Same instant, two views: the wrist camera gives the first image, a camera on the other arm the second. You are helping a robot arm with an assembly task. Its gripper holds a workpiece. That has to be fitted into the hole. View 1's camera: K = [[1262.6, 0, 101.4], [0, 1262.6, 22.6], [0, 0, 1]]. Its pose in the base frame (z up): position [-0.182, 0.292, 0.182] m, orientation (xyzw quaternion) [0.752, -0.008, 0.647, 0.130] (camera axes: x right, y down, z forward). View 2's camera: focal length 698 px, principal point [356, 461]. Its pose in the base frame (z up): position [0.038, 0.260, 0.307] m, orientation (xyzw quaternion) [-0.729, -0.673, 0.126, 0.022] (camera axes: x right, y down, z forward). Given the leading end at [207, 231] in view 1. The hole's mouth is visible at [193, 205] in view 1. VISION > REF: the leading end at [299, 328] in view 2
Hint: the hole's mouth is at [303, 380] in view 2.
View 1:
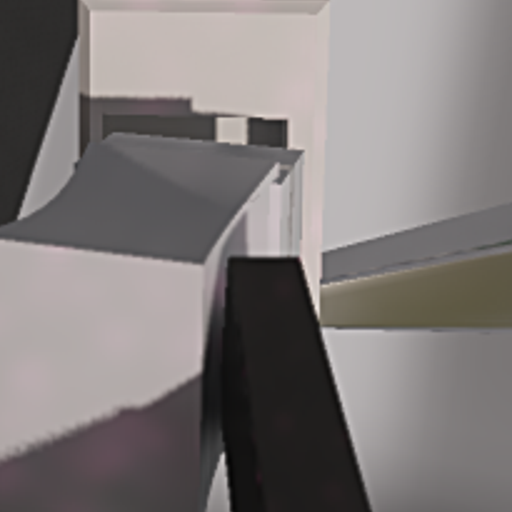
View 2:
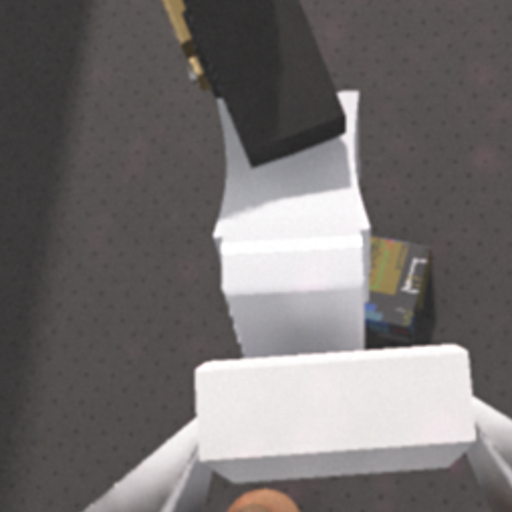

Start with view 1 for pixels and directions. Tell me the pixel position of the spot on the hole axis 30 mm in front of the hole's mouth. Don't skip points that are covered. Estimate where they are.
[189, 288]

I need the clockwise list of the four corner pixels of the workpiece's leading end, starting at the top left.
[121, 134], [301, 151], [295, 330], [119, 305]

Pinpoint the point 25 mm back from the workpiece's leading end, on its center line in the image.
[154, 300]

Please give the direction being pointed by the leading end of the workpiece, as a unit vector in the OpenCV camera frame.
[0.33, -0.17, 0.93]

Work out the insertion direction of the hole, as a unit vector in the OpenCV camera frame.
[0.09, -0.19, 0.98]

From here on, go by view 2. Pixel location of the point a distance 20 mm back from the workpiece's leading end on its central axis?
[296, 247]

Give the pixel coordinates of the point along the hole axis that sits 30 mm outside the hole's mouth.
[294, 239]

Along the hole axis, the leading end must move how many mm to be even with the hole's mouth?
10 mm

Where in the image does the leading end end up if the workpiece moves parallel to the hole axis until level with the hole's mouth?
[302, 377]

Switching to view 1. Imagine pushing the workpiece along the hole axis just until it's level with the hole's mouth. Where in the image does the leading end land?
[207, 206]

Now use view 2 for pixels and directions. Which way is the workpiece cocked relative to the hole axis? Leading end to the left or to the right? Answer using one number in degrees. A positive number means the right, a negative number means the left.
-2

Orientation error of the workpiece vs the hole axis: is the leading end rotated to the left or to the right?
left

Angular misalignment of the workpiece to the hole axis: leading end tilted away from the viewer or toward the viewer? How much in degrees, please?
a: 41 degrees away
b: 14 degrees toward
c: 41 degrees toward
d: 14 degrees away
b
